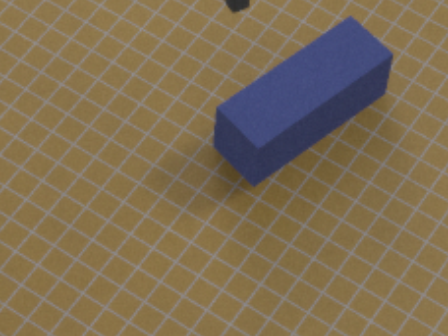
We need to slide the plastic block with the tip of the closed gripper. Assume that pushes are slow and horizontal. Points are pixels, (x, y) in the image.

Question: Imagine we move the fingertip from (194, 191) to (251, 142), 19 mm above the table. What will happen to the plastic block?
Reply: It slides along with almost no turn.
